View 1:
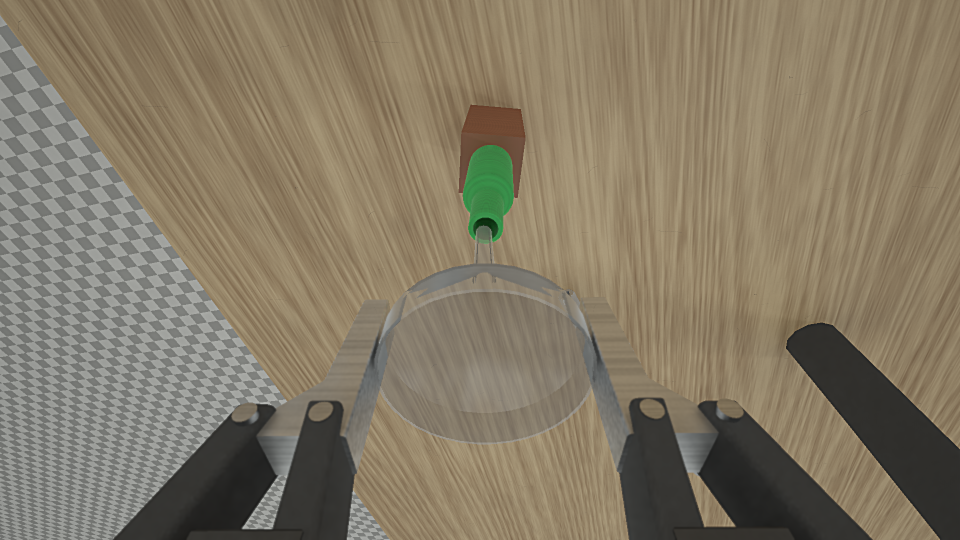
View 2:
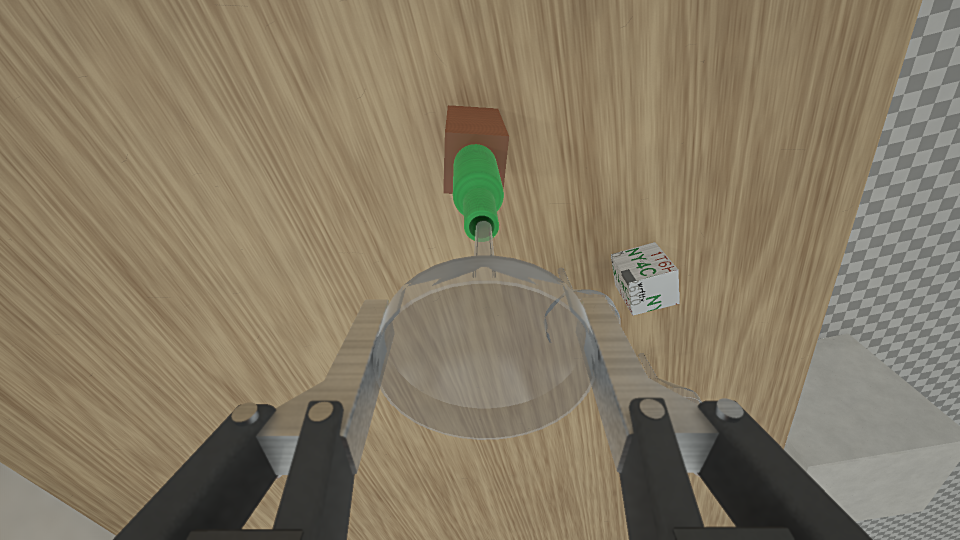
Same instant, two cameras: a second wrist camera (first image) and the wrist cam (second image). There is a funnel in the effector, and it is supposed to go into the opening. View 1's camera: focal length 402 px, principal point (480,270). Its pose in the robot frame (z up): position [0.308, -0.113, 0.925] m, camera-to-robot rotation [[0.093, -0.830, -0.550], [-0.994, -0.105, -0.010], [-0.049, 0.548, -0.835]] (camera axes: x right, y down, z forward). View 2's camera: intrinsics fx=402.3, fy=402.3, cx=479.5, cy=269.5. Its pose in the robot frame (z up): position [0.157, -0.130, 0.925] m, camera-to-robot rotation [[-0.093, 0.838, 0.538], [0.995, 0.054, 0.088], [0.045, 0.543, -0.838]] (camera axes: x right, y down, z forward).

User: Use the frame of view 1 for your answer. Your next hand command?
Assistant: Swing the funnel's rear end 2.7 degrees left, pivoting on its tip. Then push it straight in.
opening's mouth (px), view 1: (485,228)
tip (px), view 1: (483,232)
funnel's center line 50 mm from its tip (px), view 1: (484,309)
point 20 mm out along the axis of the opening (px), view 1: (483,253)
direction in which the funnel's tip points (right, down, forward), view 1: [0.00, -0.55, 0.84]
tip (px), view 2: (483,227)
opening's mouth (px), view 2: (481,227)
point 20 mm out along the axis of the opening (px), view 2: (484,251)
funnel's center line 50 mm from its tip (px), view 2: (484,304)
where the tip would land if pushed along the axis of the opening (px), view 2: (483,225)
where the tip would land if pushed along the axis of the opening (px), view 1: (483,230)

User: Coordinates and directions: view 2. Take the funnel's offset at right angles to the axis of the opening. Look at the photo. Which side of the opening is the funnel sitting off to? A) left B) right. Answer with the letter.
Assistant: B

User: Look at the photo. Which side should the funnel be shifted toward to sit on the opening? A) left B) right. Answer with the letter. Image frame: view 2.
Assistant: A

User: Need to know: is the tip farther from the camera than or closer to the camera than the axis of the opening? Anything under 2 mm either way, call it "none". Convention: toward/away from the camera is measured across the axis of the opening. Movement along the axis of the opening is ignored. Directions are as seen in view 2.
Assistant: none

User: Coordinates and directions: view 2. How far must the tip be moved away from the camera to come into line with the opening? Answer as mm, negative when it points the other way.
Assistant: +0.6
